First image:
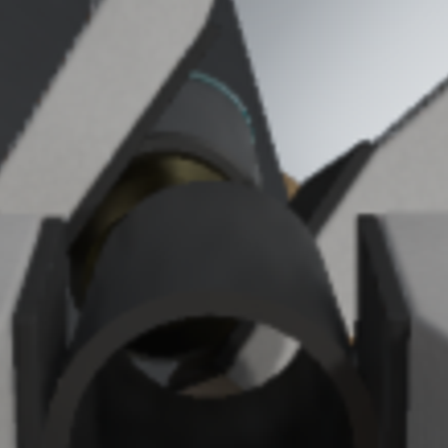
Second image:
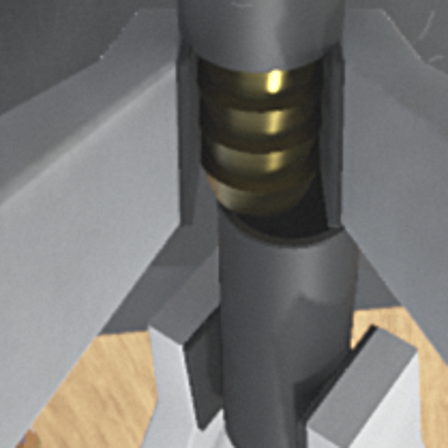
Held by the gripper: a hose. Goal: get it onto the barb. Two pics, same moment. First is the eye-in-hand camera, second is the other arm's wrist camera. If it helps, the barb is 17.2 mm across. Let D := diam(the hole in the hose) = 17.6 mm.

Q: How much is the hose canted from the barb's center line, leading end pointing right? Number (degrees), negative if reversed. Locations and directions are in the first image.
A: 0

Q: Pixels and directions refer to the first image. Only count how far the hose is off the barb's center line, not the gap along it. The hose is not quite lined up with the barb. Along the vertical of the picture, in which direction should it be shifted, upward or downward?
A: Upward

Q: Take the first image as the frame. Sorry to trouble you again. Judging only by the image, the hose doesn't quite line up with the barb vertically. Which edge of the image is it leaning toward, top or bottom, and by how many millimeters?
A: Bottom, 1.3 mm

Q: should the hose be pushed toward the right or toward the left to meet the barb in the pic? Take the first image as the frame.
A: toward the left

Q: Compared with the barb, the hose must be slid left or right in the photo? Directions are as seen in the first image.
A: Left
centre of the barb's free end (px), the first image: (160, 282)
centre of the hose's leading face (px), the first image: (210, 298)
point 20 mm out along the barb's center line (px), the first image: (154, 326)
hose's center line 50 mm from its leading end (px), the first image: (211, 438)
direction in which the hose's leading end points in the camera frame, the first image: [0.01, -0.23, 0.97]
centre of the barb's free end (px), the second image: (259, 182)
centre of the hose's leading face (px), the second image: (290, 191)
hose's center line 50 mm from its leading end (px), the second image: (284, 401)
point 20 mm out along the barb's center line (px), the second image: (259, 275)
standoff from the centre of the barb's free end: 0.4 mm
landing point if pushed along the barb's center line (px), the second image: (290, 189)
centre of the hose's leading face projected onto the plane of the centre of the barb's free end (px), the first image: (210, 297)

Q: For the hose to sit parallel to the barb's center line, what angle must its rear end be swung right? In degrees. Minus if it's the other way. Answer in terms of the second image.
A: 0
